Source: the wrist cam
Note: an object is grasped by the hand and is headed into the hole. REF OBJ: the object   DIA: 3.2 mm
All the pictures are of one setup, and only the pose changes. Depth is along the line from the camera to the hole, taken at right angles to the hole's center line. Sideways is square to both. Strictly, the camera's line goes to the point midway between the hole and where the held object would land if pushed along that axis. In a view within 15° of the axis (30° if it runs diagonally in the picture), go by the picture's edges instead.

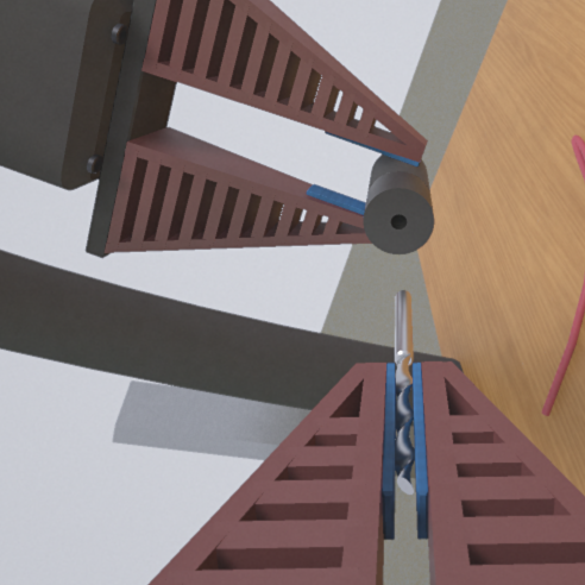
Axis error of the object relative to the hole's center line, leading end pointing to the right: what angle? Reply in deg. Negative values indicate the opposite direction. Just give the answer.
0.0
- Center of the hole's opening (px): [398, 222]
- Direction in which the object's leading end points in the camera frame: [-0.01, -0.31, 0.95]

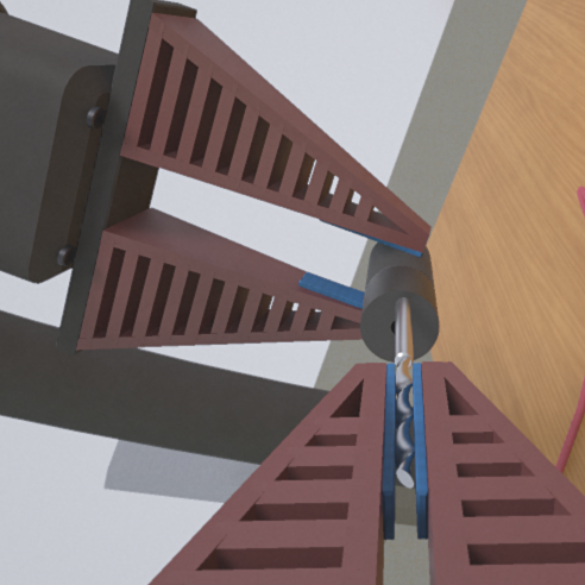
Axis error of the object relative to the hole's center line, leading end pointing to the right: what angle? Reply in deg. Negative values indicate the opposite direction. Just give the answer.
0.0
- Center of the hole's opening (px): [399, 327]
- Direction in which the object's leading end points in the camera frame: [-0.01, -0.26, 0.97]

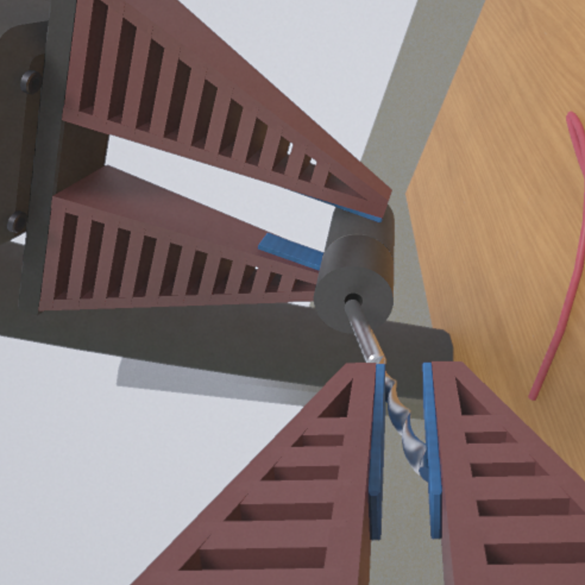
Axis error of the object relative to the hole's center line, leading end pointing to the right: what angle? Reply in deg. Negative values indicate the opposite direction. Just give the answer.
-13.7
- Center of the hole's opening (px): [353, 300]
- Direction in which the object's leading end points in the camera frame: [-0.27, -0.25, 0.93]

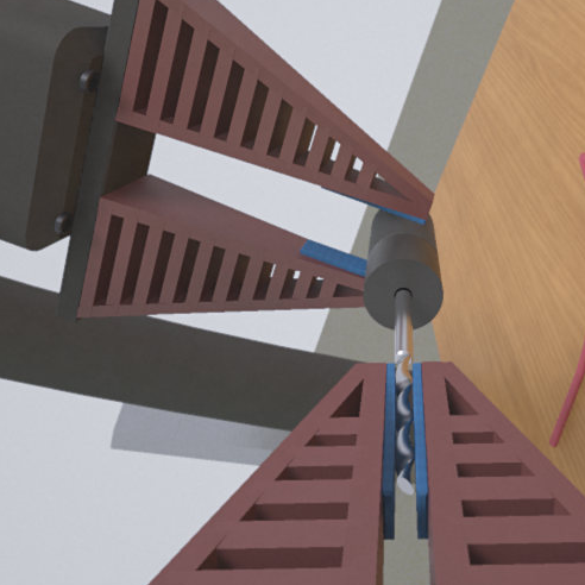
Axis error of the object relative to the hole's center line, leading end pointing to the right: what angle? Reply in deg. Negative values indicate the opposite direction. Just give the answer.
0.0
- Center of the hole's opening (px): [403, 295]
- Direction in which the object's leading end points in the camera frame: [-0.01, -0.31, 0.95]

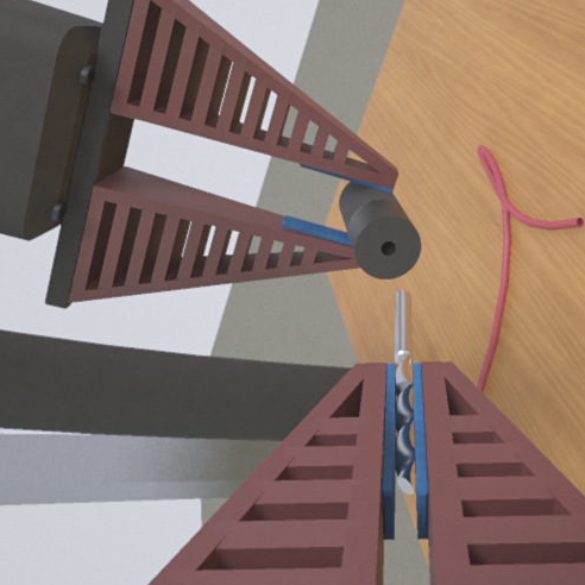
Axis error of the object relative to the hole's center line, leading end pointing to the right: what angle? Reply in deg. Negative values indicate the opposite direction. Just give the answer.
+10.9
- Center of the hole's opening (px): [388, 248]
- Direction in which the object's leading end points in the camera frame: [-0.01, -0.31, 0.95]

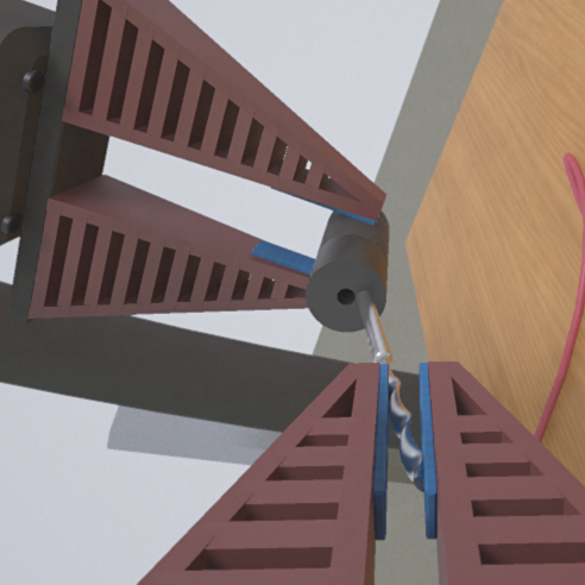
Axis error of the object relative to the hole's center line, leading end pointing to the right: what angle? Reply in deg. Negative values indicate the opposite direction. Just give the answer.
-11.3
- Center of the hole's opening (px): [346, 296]
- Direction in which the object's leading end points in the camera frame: [-0.21, -0.31, 0.93]

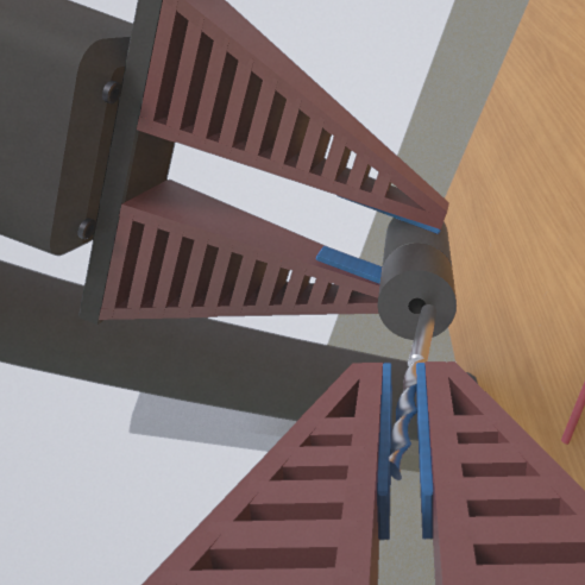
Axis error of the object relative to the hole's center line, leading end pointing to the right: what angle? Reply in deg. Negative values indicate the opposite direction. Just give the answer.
+6.0
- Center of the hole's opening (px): [417, 306]
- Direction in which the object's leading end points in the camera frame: [0.12, -0.21, 0.97]

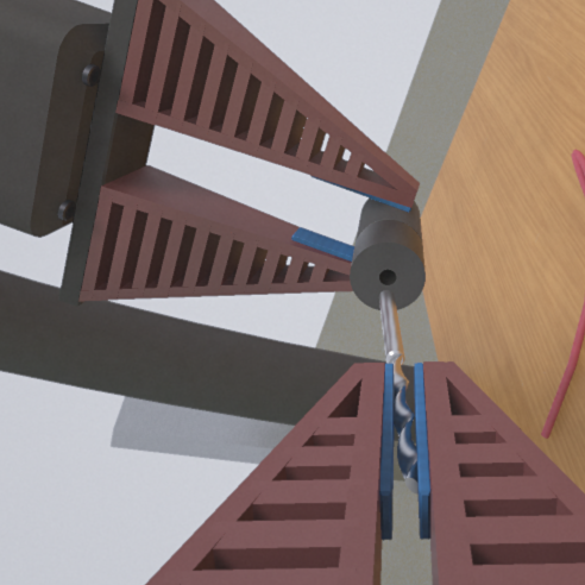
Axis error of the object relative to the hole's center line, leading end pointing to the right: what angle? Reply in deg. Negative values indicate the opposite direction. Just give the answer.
-5.0
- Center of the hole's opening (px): [387, 277]
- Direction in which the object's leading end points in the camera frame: [-0.10, -0.31, 0.94]
